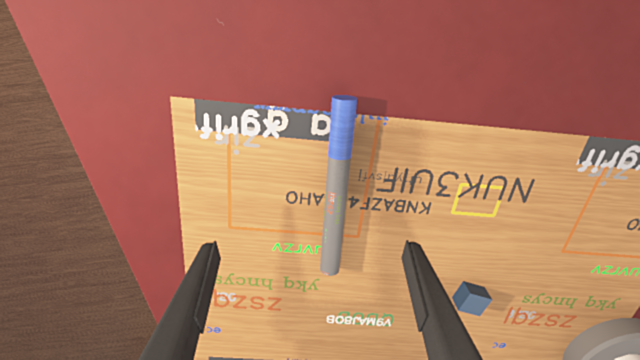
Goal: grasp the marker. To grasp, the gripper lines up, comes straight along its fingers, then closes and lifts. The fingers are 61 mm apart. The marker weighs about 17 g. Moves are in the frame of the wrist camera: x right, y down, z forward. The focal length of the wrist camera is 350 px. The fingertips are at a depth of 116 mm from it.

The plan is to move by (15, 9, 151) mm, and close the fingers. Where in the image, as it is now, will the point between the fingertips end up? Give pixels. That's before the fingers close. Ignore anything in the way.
(335, 221)

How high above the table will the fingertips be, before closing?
7 mm

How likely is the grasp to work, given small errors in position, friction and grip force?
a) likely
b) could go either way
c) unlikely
a
